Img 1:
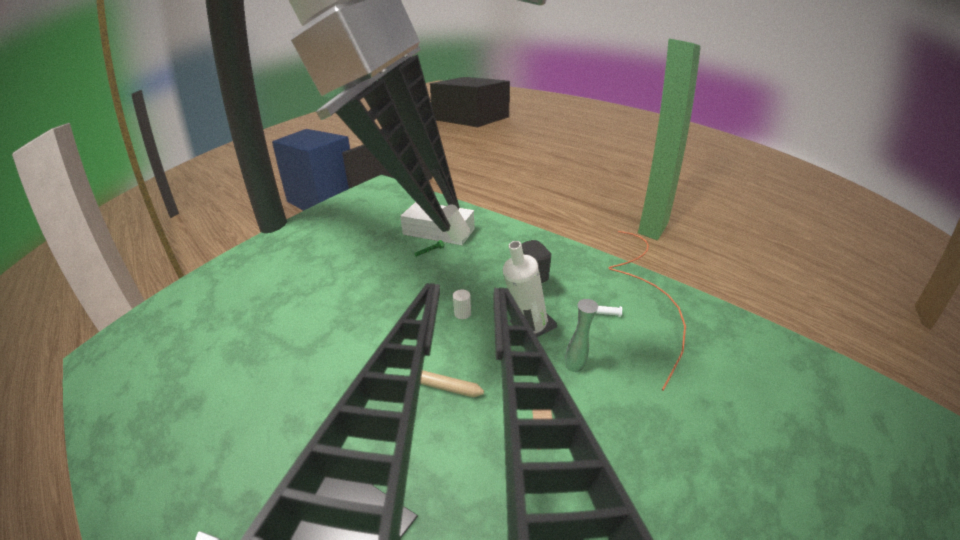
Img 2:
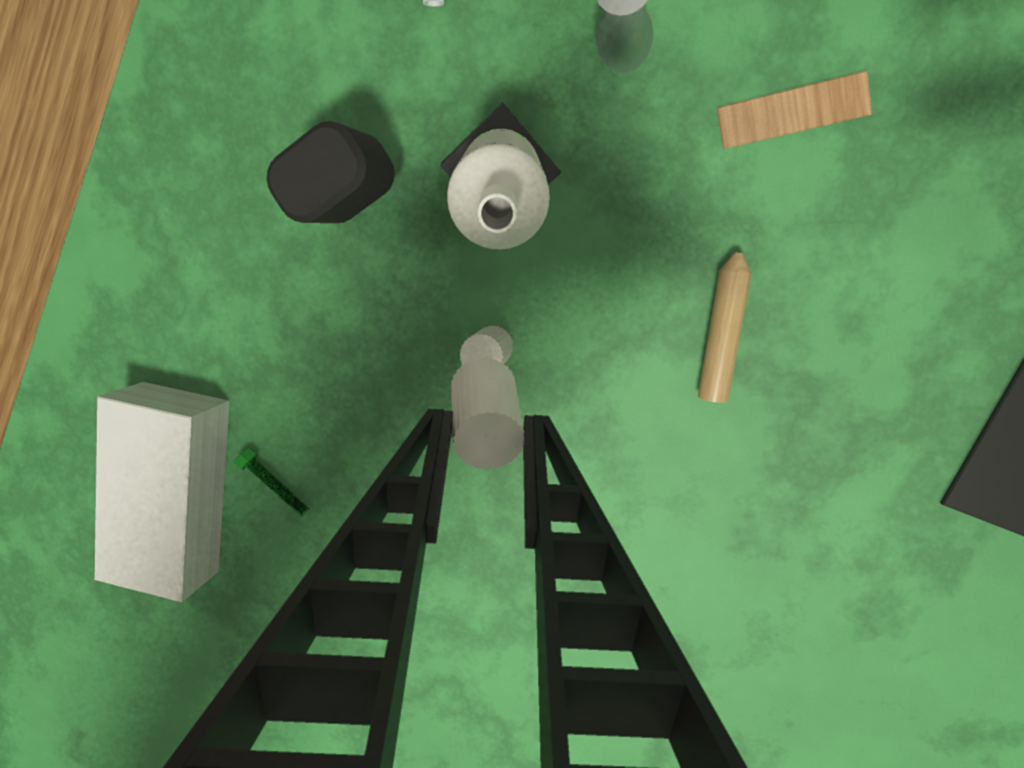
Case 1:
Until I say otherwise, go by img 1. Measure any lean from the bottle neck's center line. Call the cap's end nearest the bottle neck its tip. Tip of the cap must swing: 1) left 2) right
1

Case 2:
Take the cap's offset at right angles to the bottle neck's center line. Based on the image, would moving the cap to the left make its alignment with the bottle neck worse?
Yes

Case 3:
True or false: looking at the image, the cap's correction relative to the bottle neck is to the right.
True

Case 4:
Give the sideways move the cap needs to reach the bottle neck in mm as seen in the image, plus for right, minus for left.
+39.2 mm

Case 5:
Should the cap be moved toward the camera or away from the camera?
toward the camera

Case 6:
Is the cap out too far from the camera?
Yes
